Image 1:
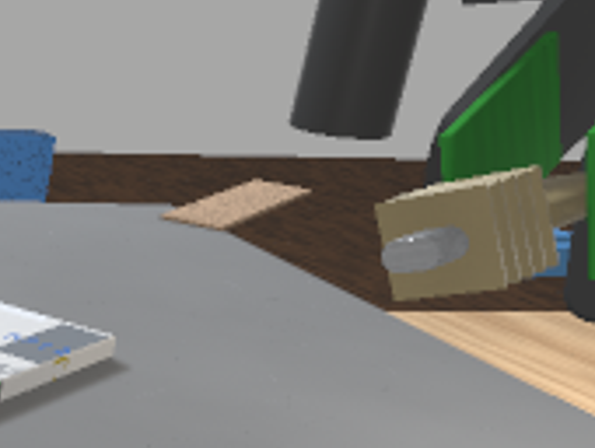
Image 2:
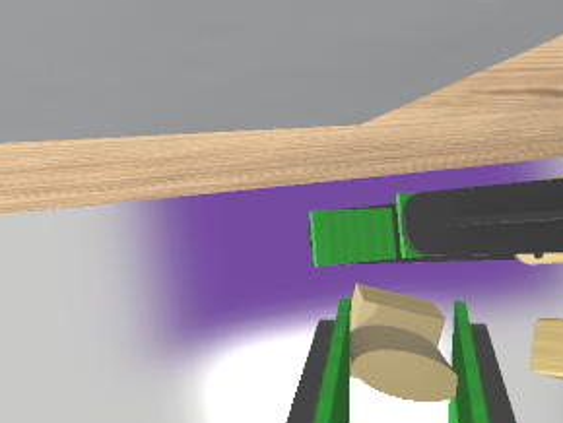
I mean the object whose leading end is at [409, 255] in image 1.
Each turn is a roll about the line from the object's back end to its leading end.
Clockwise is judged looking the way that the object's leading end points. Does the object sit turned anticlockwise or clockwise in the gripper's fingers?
clockwise
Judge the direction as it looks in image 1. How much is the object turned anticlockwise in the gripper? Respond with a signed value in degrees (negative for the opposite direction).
13
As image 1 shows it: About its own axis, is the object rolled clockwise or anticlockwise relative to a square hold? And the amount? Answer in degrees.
anticlockwise, 13°
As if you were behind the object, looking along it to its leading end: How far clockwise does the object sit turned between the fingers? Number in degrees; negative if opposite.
13
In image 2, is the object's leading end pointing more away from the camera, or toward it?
away
